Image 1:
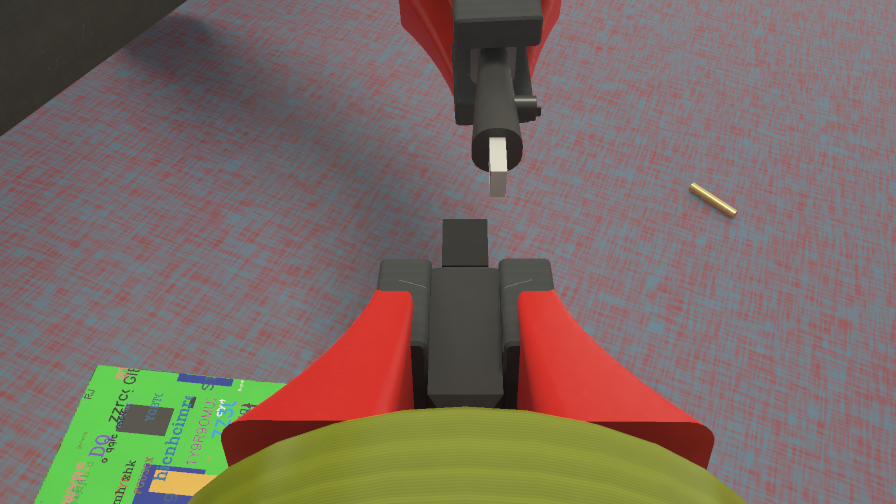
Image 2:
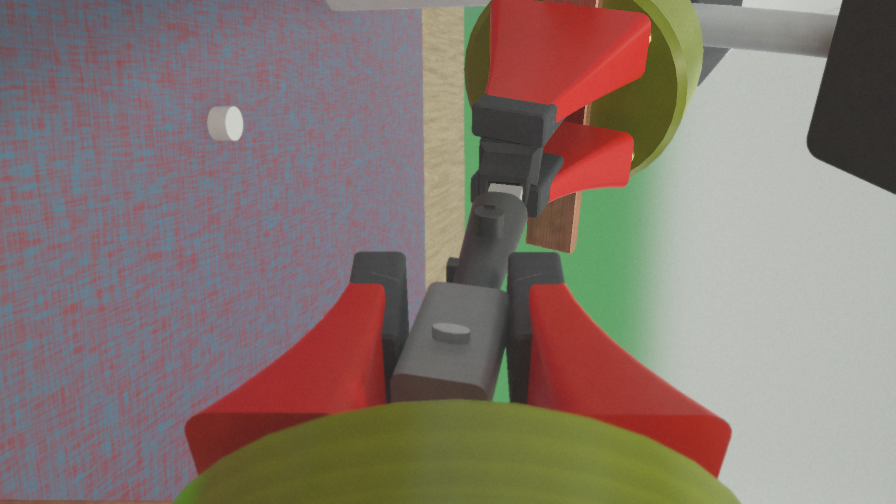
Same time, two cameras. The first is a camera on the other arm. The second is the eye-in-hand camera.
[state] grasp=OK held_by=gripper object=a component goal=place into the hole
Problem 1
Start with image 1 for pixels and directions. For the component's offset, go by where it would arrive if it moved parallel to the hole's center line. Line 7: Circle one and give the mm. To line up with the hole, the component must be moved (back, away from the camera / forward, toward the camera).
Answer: Back, away from the camera, 1.7 mm

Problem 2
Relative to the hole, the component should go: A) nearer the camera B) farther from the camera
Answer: B

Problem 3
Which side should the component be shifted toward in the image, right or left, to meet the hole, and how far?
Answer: Left, 6.1 mm

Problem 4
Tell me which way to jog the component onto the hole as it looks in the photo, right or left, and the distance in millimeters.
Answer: Left, 6.1 millimeters

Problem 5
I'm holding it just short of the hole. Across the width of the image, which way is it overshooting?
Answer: To the right.

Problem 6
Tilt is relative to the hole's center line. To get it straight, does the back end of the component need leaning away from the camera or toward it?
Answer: Toward the camera
